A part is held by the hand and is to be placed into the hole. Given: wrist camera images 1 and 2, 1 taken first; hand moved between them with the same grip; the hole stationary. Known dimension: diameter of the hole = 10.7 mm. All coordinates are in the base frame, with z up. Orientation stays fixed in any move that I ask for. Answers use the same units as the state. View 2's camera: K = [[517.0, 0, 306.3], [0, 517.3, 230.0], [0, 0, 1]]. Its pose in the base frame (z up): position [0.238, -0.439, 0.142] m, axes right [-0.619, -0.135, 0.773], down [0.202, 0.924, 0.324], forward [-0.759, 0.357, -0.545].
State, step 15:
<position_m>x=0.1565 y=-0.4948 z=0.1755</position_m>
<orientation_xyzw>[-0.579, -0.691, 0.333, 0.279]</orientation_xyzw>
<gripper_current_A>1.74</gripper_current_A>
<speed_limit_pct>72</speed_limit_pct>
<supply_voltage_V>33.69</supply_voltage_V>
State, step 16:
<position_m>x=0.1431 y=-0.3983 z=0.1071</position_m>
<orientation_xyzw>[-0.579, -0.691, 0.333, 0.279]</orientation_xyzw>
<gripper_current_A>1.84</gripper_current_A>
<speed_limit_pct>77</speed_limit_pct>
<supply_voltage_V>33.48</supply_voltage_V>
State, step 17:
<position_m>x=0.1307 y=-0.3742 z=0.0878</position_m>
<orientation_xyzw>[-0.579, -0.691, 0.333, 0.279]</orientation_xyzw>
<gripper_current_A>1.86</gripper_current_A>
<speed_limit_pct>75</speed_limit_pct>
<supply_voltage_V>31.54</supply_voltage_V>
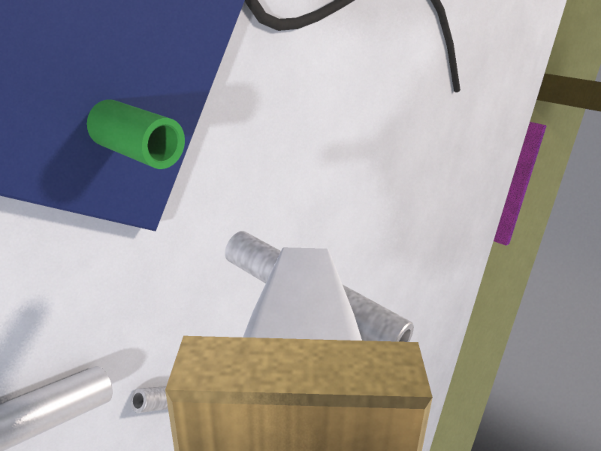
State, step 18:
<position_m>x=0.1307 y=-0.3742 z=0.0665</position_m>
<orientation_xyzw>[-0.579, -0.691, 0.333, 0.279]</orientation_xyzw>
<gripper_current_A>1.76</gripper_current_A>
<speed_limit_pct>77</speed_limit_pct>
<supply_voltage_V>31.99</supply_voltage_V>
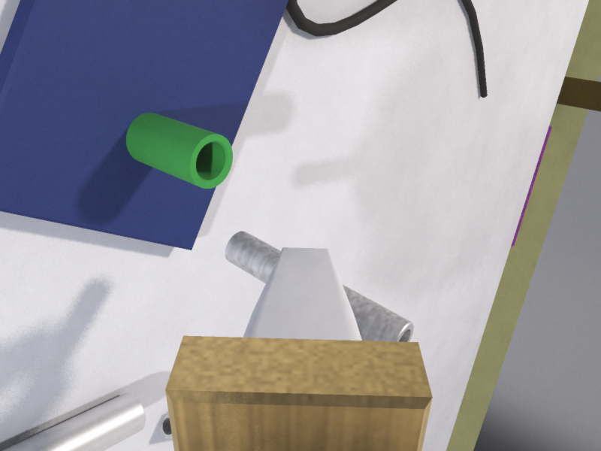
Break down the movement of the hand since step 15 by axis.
x=-0.0258 y=0.1206 z=-0.1090

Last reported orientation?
[-0.579, -0.691, 0.333, 0.279]

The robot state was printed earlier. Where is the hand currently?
x=0.1307 y=-0.3742 z=0.0665
